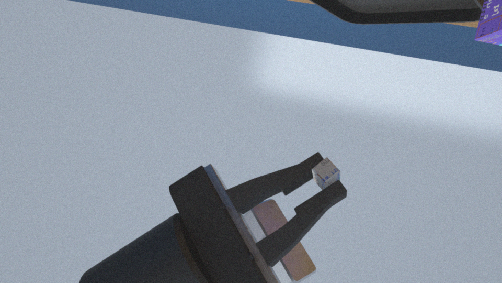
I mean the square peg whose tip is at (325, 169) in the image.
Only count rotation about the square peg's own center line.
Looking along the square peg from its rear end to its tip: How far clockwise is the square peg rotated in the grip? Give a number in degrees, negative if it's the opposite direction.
6
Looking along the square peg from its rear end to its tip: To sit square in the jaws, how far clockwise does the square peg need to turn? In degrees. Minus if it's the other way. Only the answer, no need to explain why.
-6
